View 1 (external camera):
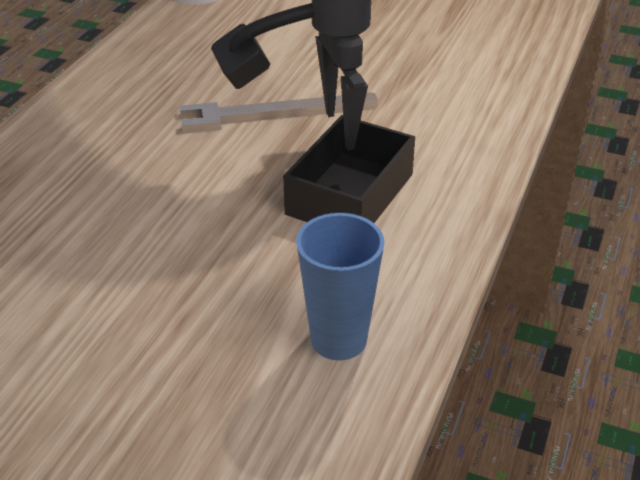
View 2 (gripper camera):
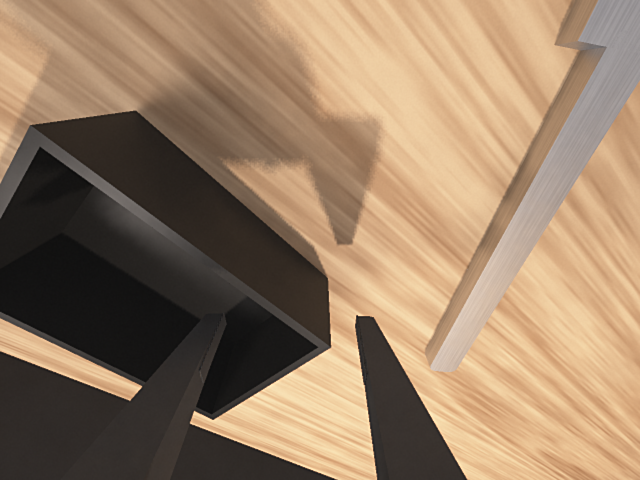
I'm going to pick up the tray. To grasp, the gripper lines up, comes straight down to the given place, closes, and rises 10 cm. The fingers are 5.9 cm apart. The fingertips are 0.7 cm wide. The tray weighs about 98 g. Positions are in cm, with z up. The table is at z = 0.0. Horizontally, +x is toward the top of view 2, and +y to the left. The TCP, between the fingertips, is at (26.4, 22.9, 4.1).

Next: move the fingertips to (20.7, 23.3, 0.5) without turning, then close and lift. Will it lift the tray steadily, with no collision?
No

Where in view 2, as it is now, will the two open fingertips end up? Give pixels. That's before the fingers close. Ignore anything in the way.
(249, 339) and (337, 341)

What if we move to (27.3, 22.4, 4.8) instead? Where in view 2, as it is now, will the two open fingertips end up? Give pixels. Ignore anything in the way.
(227, 315) and (369, 318)

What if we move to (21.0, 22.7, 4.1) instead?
(245, 389) and (352, 391)

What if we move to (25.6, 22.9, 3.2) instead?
(233, 315) and (352, 317)

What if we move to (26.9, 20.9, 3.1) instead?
(272, 295) and (395, 298)

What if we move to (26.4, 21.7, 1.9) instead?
(260, 287) and (373, 289)

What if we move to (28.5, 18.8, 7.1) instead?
(312, 338) and (495, 341)

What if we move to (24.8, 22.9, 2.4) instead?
(240, 316) and (349, 318)
